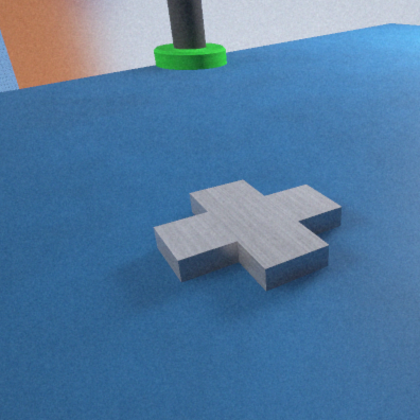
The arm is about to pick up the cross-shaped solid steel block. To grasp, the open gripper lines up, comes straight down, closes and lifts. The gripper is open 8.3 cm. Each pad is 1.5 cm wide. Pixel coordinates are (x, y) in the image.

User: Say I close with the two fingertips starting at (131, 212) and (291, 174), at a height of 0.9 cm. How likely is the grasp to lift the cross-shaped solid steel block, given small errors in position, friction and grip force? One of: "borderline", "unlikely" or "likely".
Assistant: borderline
